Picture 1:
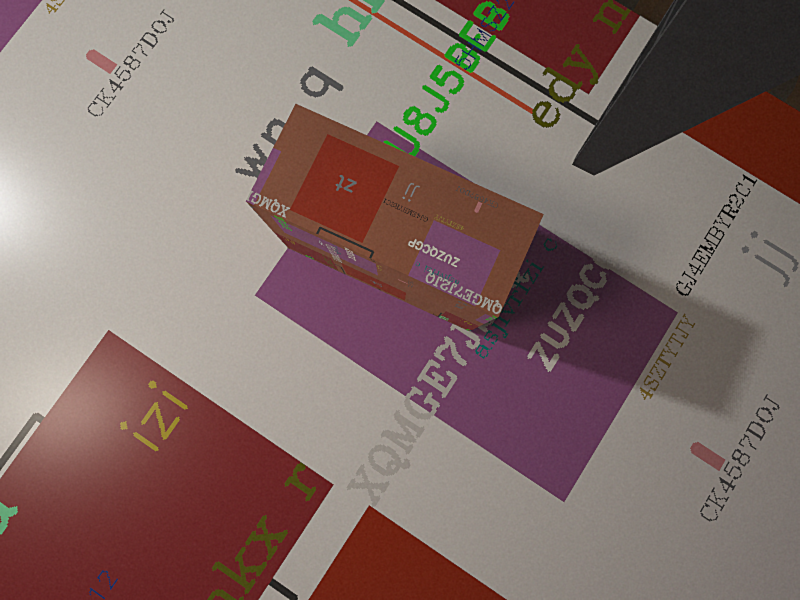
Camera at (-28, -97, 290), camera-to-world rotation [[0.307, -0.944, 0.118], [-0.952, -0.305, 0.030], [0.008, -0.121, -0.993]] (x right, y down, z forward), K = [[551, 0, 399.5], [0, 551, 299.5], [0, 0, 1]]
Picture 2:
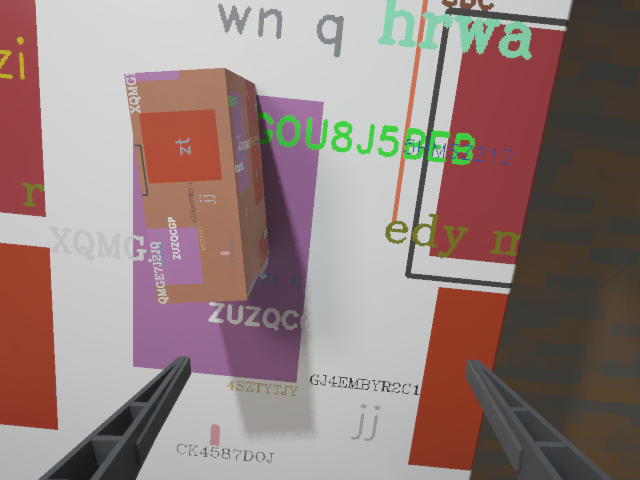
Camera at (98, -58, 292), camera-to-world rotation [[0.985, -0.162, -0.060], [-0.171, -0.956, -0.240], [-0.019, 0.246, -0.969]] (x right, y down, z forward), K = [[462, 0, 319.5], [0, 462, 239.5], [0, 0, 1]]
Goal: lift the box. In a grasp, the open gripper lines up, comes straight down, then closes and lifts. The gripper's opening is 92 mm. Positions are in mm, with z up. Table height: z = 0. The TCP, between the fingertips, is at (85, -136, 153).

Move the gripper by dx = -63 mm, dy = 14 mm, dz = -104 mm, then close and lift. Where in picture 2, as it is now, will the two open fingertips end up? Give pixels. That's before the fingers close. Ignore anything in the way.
(129, 264) and (294, 266)

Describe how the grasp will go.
It's held firmly, and lifts cleanly.
